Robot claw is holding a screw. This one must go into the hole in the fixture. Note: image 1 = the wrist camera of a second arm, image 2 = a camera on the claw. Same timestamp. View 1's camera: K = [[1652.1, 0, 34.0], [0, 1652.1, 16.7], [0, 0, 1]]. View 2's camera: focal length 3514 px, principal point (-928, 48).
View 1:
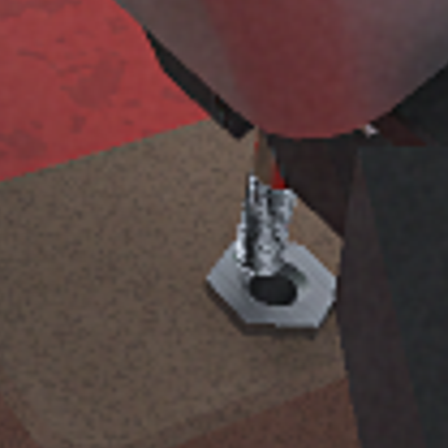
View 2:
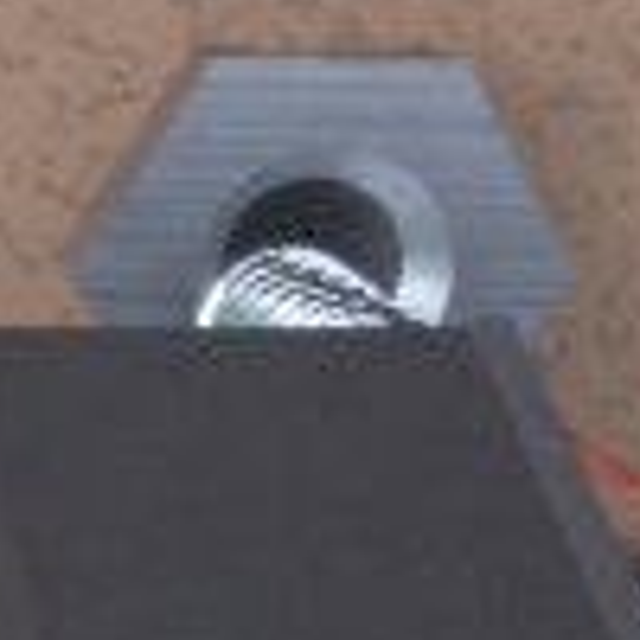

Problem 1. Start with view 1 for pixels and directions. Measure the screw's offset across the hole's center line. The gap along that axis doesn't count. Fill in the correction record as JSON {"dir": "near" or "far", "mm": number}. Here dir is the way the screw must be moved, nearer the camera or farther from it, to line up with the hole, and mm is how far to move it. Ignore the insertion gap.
{"dir": "near", "mm": 0.7}
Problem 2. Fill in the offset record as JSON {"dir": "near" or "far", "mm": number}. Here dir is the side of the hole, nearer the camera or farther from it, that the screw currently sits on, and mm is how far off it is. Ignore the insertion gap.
{"dir": "far", "mm": 0.7}
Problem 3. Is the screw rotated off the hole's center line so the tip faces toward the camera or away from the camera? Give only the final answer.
Away
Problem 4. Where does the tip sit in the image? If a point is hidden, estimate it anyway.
(258, 259)
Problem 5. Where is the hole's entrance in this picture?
(274, 282)
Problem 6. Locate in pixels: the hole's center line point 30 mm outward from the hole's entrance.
(315, 83)
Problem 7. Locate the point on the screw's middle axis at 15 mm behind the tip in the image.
(275, 171)
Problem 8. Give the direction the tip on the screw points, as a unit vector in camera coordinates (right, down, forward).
[-0.05, 0.77, 0.63]
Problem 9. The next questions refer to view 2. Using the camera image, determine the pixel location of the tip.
(280, 328)
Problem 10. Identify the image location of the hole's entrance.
(323, 273)
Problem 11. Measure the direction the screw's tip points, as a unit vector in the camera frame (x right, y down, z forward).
[-0.08, -0.24, 0.97]
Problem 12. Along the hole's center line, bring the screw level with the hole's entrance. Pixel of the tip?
(255, 310)
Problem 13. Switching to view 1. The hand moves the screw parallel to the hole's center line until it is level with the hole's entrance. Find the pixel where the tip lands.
(255, 274)
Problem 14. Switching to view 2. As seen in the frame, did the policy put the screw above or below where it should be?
Below
